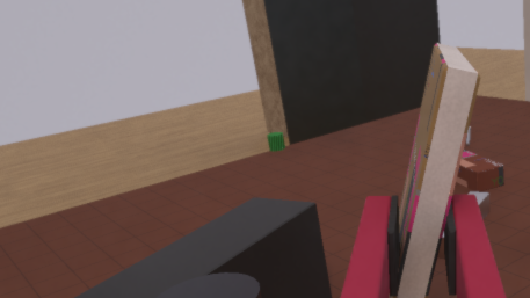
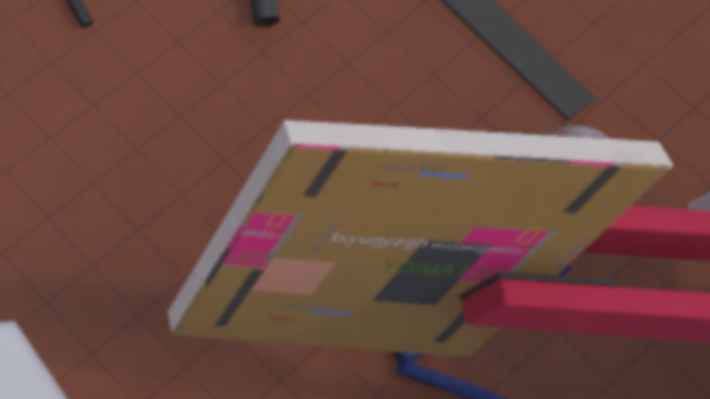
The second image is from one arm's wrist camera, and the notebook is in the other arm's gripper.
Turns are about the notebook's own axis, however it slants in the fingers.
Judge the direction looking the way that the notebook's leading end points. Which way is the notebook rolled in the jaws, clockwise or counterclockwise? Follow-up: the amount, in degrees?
Clockwise, 13°
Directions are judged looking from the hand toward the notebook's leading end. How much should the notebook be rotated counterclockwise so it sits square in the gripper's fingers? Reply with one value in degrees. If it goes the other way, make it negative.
13
